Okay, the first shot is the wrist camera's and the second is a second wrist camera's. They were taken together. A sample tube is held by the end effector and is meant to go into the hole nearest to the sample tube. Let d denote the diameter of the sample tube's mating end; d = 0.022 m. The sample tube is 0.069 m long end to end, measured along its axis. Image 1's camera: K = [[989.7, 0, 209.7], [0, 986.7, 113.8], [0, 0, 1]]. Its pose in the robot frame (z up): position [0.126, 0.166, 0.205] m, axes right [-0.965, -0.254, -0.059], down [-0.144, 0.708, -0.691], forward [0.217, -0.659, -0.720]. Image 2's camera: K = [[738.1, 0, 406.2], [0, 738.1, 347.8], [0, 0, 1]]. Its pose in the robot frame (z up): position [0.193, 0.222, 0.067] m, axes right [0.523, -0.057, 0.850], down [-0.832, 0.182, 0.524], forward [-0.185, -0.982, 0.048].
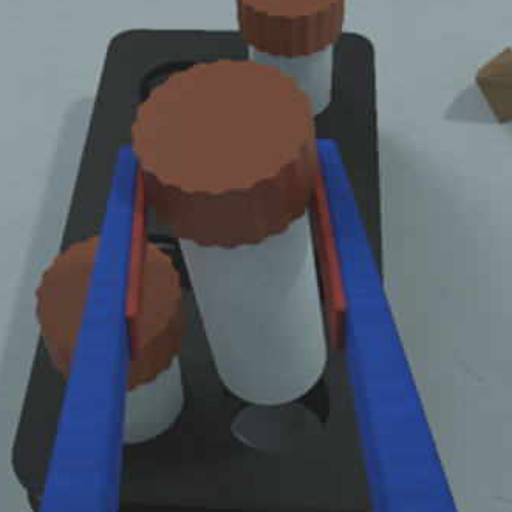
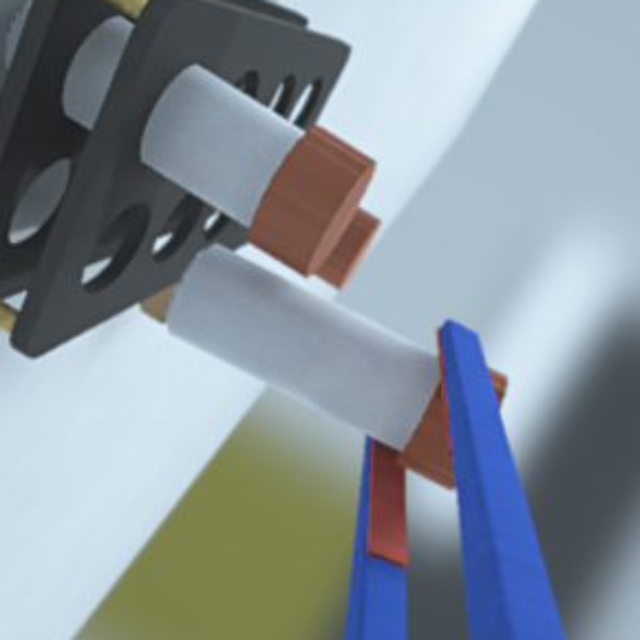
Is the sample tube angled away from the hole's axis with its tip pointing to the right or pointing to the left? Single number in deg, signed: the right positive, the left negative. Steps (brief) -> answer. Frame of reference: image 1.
Tip at [271, 356]
50 mm back along its center line: [237, 202]
If it were straight, that would be at [266, 199]
The difference has a component of 28.7 px to the left
At about 6.11 px/mm, that's 28.7 / 6.11 = 4.7 mm
Its tail end leans asin(4.7 / 50) = 5° that way, so its tip points to the right
=> +5

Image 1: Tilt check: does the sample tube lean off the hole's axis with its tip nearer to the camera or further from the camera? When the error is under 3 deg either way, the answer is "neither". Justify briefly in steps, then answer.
If it were straight, the sample tube would be seen about 30° from end-on
It's seen about 30° from end-on
Its tail end leans 30 - 30 = 0°
=> neither

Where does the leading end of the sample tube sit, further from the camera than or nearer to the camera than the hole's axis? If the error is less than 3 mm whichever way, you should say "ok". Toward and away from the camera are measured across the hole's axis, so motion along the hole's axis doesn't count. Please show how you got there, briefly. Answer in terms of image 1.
Image 1: tip at [271, 356], hole at [276, 400]
Image 2: tip at [191, 288], hole at [118, 248]
Let g be the gap along the axis, d the offset away from image 1's camera, and s the offset to the right in image 1
s ≈ -0.8 mm
In image 1 it looks 8.5 mm out along the axis: 0.46 g + 0.89 d = 8.5
In image 2 it looks 16.6 mm out along the axis: 0.94 g + 0.29 d + 0.16 s = 16.6
Solving: g = 17.7 mm, d = 0.4 mm
=> ok
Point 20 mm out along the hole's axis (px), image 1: [274, 351]
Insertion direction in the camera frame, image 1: [0.06, 0.69, 0.72]
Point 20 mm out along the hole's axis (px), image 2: [198, 297]
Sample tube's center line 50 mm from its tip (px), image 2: [398, 392]
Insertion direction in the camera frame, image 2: [-0.85, -0.52, -0.05]
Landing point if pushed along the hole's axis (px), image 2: [120, 244]
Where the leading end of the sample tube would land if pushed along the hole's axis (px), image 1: [272, 398]
